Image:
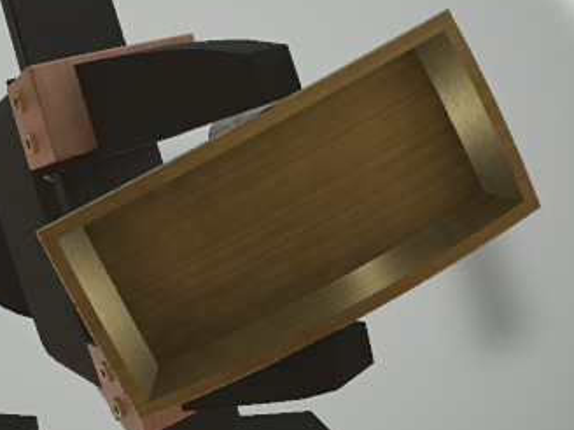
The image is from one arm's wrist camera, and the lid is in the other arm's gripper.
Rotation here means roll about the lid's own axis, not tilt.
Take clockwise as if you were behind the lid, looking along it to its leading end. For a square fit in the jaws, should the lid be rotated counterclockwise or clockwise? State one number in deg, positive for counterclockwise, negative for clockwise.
+11
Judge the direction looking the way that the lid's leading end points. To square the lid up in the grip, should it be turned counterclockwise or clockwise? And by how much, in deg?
Counterclockwise, 11 deg
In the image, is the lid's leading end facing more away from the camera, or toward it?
Toward
